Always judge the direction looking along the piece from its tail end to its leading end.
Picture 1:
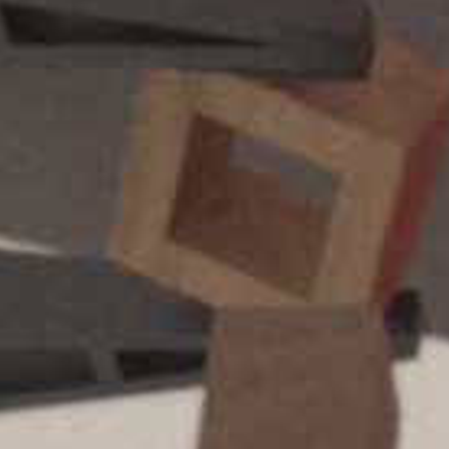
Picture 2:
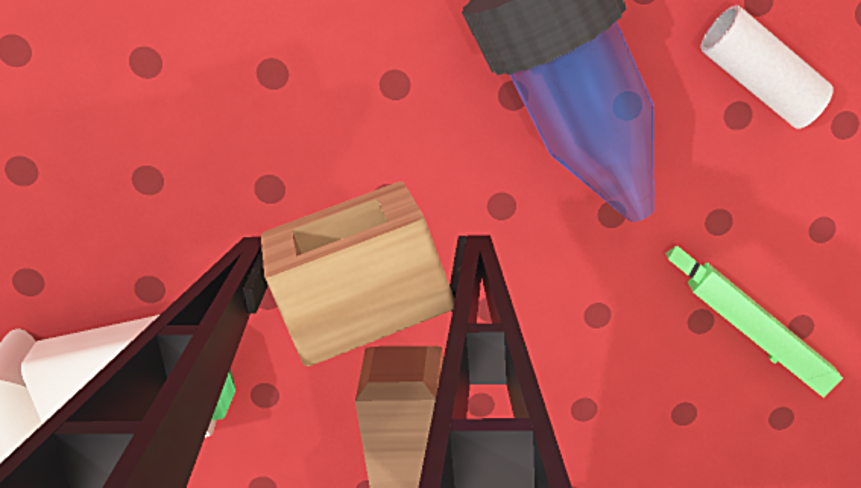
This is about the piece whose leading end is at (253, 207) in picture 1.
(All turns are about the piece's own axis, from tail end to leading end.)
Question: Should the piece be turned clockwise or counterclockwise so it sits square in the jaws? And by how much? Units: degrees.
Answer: Clockwise, 16°
